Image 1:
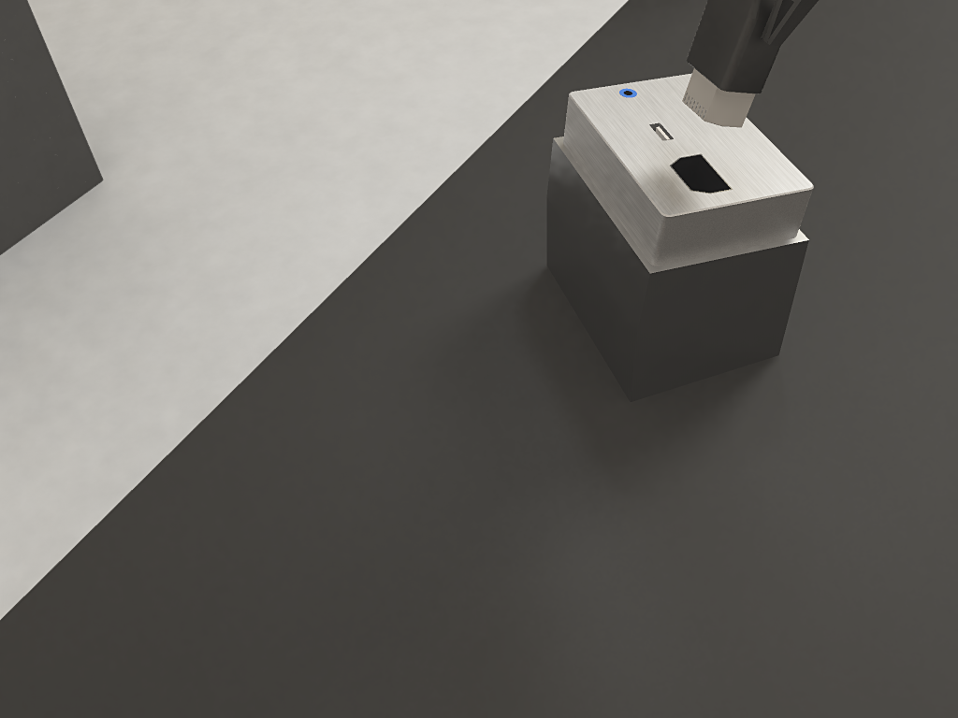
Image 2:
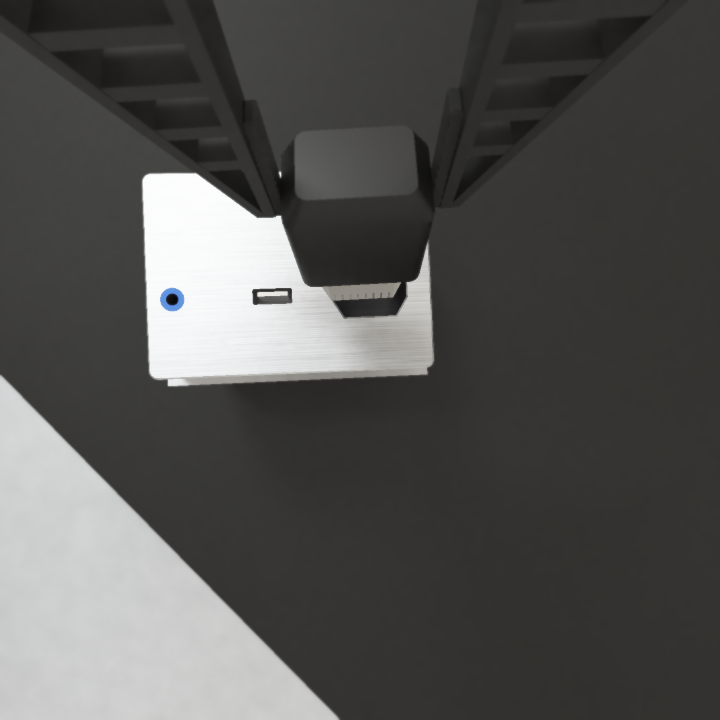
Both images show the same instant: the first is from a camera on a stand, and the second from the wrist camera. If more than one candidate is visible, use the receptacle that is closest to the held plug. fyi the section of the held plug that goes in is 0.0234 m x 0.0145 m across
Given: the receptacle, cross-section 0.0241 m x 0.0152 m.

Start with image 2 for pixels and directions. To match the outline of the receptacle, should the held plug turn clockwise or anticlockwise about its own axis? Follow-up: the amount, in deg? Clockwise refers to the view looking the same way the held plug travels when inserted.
0 degrees
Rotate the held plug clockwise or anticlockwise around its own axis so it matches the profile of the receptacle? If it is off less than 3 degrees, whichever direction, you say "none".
none
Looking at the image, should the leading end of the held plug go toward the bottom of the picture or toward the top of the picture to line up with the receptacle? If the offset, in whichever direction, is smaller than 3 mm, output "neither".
neither
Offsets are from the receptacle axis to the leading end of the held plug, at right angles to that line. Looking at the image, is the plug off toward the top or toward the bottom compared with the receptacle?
It's off toward the top of the image.
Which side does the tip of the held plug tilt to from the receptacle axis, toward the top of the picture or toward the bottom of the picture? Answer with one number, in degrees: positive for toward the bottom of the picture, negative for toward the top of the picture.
12
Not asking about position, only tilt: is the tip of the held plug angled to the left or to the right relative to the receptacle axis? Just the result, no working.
right
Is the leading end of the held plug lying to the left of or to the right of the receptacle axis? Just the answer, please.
left
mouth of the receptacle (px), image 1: (698, 174)
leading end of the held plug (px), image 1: (708, 112)
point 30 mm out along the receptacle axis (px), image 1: (715, 105)
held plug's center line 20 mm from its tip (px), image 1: (729, 60)
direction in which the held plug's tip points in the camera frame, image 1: [-0.22, 0.78, 0.59]
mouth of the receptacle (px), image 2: (369, 293)
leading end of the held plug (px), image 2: (360, 274)
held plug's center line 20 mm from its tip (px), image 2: (358, 237)
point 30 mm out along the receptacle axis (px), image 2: (379, 273)
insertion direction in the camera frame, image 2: [-0.07, 0.02, 1.00]
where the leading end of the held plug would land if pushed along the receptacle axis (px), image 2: (355, 289)
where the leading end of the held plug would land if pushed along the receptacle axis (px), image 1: (695, 167)
